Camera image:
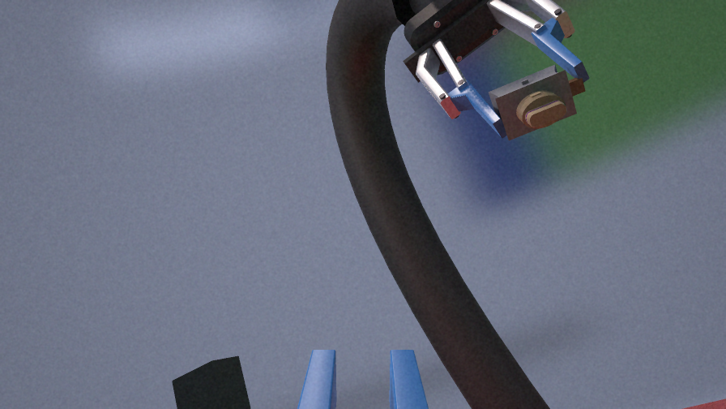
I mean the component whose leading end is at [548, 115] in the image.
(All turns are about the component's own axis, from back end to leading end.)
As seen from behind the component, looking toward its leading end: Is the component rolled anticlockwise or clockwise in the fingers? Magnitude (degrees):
14° anticlockwise
